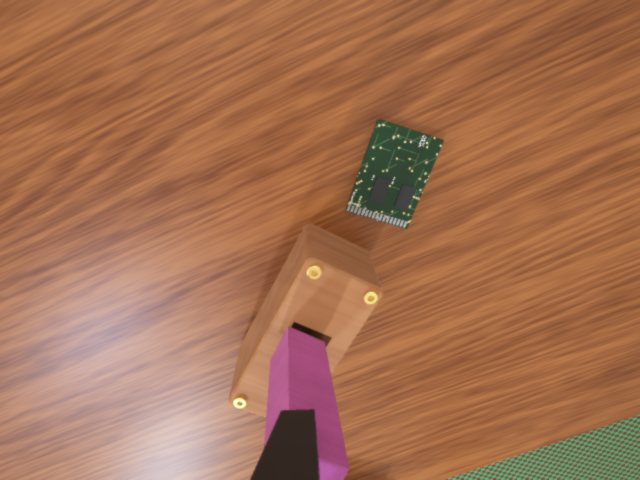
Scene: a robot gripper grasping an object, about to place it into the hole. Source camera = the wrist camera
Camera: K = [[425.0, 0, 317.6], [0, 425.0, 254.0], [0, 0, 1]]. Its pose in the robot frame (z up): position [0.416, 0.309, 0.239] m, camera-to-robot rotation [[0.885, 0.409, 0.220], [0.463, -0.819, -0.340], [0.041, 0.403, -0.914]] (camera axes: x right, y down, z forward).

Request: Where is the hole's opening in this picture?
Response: x=303, y=345
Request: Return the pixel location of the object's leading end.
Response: x=297, y=350
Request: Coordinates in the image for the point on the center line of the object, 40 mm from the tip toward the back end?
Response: x=300, y=400
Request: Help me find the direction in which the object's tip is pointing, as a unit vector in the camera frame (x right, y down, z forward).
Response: [-0.07, -0.25, 0.96]
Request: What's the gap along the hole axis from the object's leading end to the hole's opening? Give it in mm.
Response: 6 mm
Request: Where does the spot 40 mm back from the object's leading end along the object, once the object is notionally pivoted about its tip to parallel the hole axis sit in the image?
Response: x=297, y=414
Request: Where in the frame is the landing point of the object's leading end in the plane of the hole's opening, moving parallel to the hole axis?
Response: x=297, y=343
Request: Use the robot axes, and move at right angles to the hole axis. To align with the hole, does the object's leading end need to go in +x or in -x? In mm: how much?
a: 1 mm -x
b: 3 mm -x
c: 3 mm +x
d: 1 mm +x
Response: c
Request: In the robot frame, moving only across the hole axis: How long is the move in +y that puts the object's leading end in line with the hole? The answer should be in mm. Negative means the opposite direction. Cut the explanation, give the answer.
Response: 0
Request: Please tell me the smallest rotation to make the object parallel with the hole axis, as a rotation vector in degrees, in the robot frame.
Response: [9, 2, 0]
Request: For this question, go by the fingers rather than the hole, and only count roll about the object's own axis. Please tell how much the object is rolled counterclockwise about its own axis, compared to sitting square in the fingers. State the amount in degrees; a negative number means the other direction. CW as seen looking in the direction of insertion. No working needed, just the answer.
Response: -32
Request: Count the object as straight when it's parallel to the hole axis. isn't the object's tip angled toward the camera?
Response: no
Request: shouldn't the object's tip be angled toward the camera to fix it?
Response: yes
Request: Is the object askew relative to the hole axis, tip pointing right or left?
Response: left
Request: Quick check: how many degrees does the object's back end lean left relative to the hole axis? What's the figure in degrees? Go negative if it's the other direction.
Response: -2
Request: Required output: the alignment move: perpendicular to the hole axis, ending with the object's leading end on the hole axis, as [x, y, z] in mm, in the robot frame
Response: [3.4, -0.1, 0.0]
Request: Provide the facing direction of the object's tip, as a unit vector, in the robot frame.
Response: [0.04, -0.15, -0.99]
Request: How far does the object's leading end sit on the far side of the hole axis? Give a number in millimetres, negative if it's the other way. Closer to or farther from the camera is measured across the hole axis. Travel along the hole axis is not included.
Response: -2
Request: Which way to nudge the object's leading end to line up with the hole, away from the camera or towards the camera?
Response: away
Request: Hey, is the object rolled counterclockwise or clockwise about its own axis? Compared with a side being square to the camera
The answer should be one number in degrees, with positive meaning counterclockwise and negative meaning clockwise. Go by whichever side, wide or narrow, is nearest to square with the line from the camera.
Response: -29
